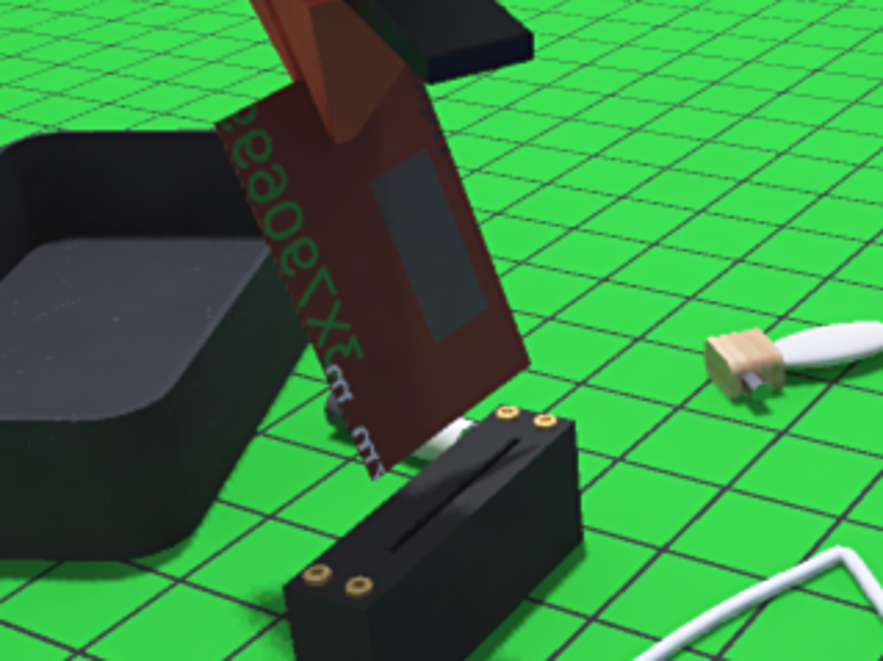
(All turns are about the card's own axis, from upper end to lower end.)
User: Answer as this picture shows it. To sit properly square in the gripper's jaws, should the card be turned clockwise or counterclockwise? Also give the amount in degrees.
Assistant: 22 deg clockwise
